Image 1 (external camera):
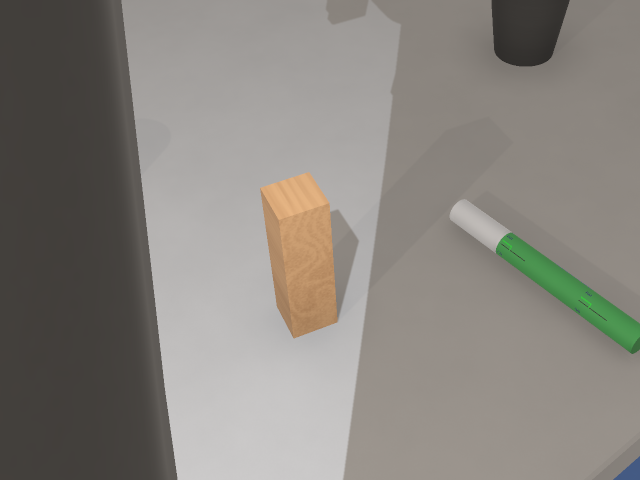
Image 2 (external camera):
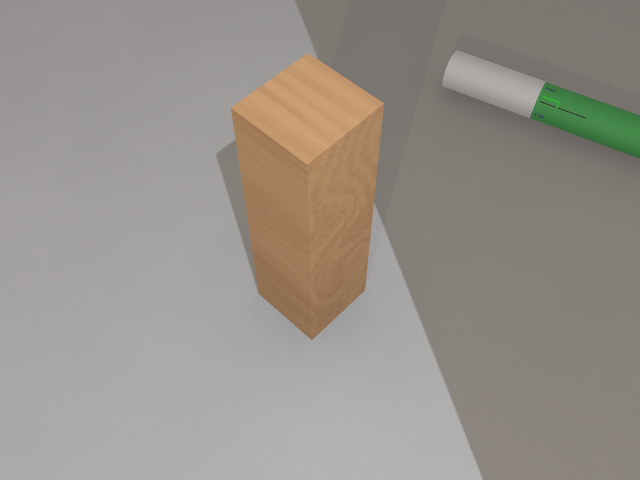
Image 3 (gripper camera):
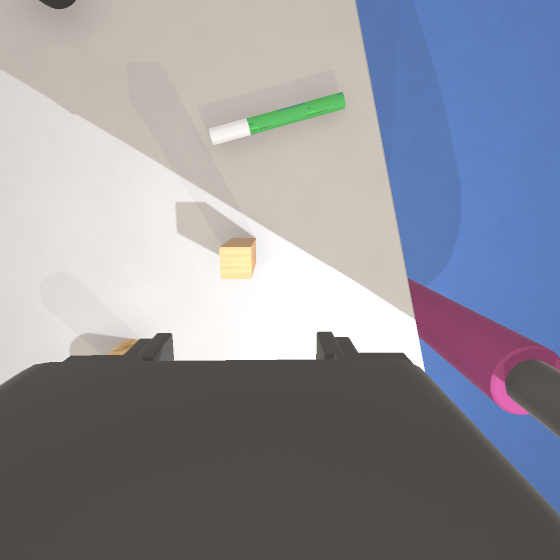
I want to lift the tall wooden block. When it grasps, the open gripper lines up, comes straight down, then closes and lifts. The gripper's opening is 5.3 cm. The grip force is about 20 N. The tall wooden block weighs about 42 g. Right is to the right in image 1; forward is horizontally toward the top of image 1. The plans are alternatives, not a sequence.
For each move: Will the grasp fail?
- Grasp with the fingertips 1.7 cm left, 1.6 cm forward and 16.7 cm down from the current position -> Yes
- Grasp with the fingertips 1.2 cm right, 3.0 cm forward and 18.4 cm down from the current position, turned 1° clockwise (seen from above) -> No
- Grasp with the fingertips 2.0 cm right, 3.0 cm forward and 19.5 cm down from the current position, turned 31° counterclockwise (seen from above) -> Yes
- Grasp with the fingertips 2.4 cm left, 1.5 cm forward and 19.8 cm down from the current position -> Yes
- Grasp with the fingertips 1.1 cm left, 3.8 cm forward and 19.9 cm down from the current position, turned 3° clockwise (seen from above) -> Yes
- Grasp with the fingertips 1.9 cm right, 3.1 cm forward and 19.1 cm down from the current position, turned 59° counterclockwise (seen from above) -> Yes
